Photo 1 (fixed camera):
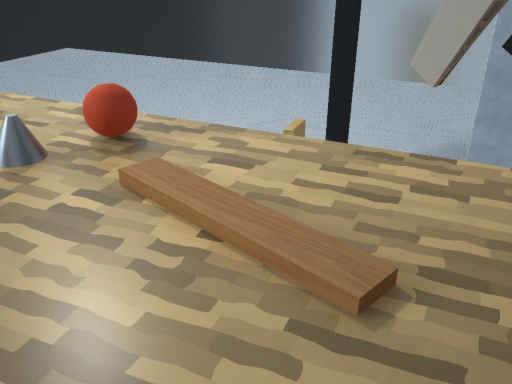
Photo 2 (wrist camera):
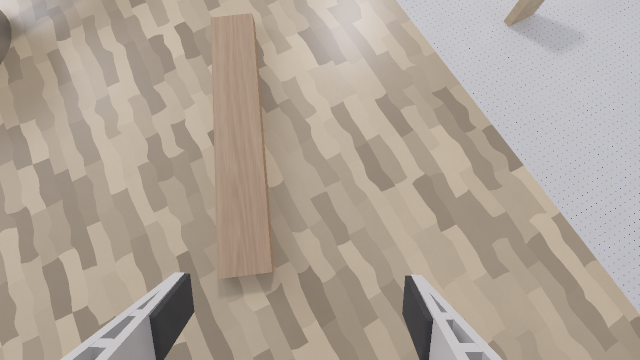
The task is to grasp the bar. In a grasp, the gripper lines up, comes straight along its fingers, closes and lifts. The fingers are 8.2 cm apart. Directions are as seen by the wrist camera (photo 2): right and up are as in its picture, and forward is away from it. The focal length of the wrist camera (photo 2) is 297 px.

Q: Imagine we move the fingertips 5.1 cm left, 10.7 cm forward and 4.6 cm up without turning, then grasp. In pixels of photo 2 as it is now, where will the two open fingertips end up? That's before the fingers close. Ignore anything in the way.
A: (185, 176) and (294, 177)

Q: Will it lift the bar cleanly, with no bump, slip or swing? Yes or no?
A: No
